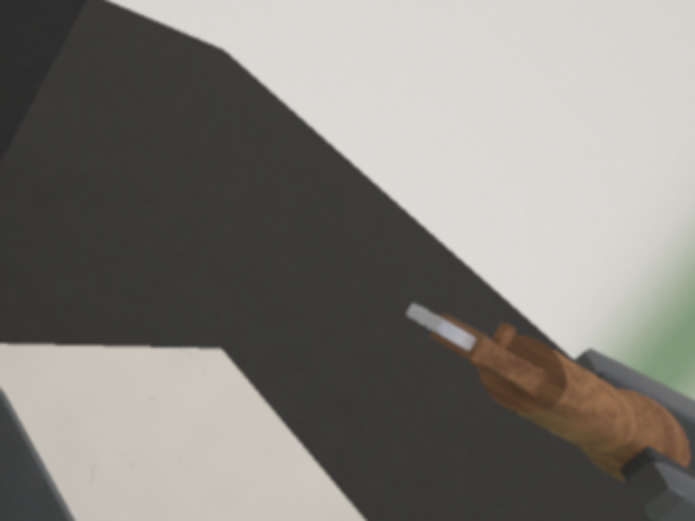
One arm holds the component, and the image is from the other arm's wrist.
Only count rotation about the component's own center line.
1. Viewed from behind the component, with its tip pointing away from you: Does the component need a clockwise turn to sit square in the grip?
no
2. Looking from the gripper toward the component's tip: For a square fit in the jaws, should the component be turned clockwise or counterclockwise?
counterclockwise
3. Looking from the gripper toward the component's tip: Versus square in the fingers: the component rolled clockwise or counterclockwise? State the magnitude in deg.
25 deg clockwise
